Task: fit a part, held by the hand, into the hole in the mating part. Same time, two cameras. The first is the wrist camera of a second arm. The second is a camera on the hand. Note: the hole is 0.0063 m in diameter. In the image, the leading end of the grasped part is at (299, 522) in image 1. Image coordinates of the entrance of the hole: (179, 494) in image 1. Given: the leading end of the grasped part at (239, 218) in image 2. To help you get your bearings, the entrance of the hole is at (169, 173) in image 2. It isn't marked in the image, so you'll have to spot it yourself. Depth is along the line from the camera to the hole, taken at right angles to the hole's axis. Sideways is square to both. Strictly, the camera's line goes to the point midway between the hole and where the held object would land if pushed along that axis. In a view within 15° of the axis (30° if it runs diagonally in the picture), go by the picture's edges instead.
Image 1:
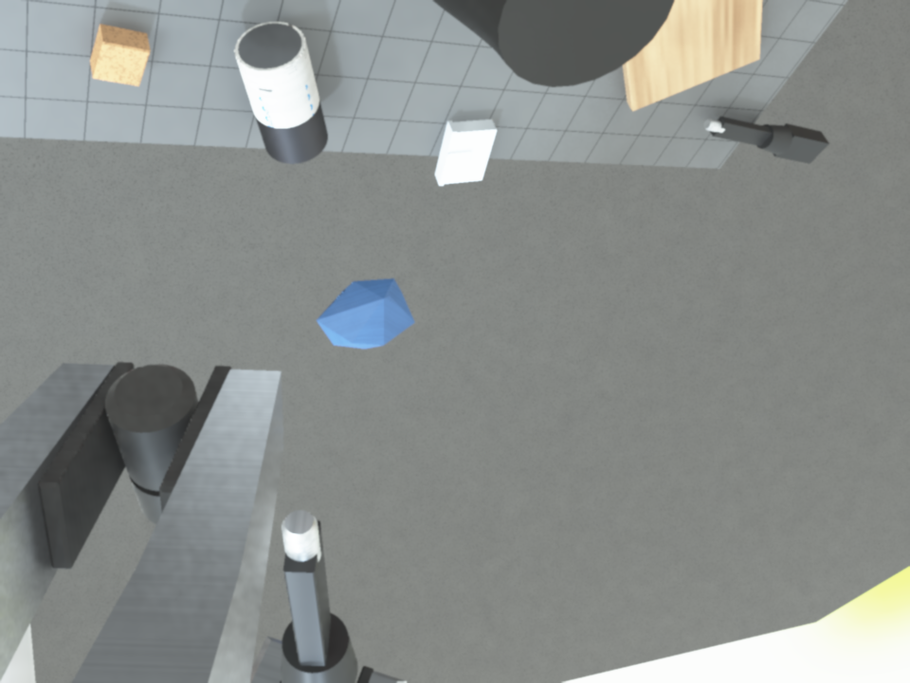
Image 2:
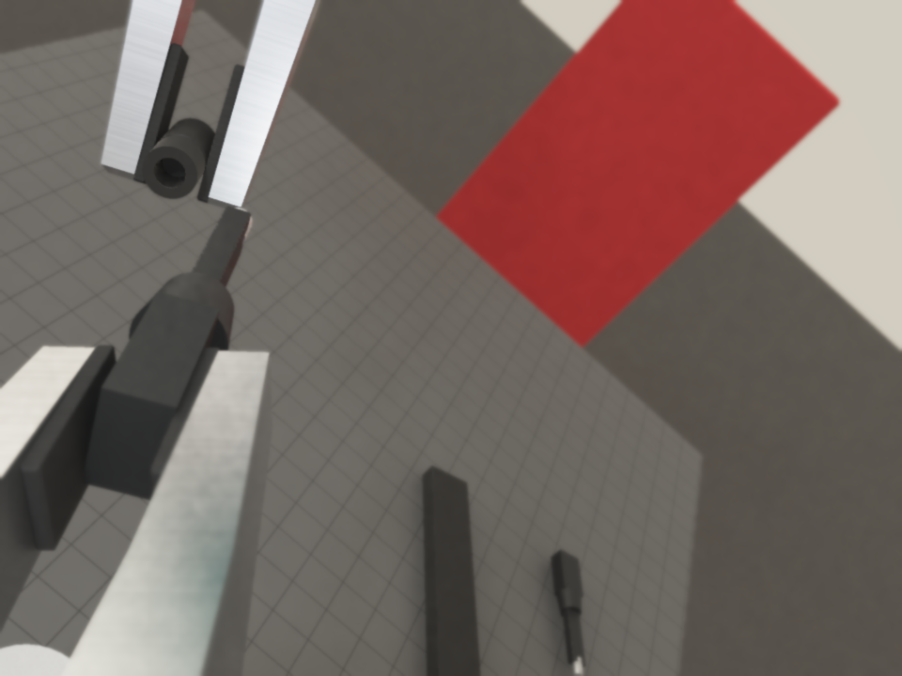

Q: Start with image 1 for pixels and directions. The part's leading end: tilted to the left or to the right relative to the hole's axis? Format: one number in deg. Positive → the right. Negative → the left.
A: 0
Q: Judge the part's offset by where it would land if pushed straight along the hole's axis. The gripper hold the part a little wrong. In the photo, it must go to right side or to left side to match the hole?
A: Left side
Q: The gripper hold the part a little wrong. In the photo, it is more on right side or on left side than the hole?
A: Right side
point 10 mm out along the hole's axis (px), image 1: (190, 530)
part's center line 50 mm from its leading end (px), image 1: (318, 660)
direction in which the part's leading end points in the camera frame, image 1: [0.05, -0.67, -0.74]
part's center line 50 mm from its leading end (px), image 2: (185, 329)
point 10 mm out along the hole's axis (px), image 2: (157, 188)
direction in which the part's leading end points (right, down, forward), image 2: [-0.02, -0.46, 0.89]
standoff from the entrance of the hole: 9.0 mm
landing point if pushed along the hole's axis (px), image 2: (246, 203)
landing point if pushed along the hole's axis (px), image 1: (294, 489)
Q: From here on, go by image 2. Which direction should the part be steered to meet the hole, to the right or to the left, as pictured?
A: It should be steered to the left.
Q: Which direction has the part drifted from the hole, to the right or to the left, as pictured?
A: It has drifted to the right.
